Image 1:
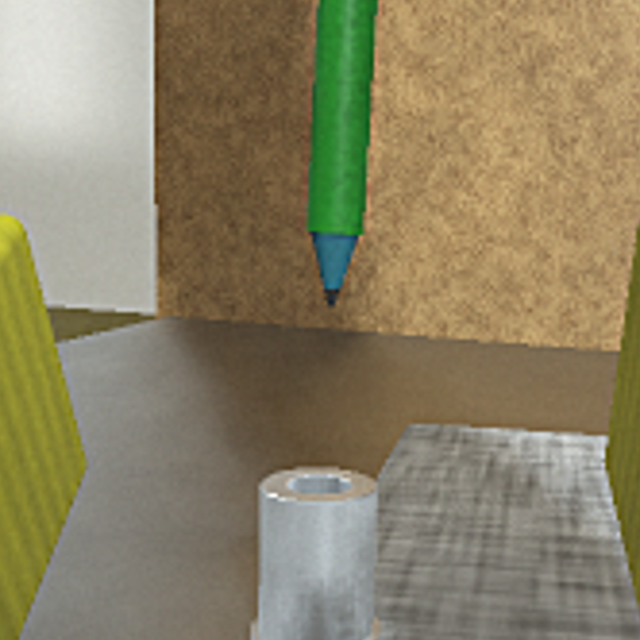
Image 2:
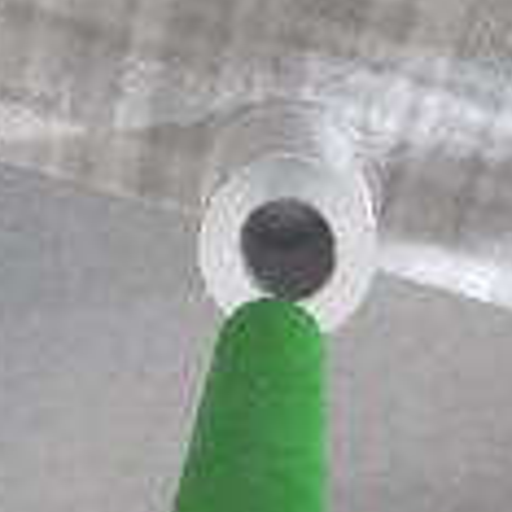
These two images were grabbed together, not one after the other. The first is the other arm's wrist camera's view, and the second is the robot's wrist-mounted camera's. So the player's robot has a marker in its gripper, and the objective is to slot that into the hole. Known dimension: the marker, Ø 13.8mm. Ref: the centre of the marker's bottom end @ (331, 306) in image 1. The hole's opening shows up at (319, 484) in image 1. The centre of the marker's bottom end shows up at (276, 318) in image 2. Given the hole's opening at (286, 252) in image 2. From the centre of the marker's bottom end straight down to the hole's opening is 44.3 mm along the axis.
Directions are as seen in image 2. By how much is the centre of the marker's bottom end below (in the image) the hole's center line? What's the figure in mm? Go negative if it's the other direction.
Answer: -1.9
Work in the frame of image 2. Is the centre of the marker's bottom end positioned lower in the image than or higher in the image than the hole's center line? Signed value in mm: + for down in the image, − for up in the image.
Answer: -1.9
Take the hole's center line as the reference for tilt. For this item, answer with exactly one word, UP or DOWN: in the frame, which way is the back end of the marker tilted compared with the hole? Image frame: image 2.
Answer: UP
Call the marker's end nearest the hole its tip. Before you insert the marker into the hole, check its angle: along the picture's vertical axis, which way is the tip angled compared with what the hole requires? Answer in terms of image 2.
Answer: Down
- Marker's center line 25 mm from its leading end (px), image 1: (336, 201)
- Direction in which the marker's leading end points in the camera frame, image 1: [-0.07, 0.98, 0.17]
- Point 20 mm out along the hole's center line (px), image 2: (283, 285)
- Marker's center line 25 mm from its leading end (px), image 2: (269, 371)
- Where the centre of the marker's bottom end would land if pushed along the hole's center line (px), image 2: (283, 240)
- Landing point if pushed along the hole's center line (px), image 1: (326, 483)
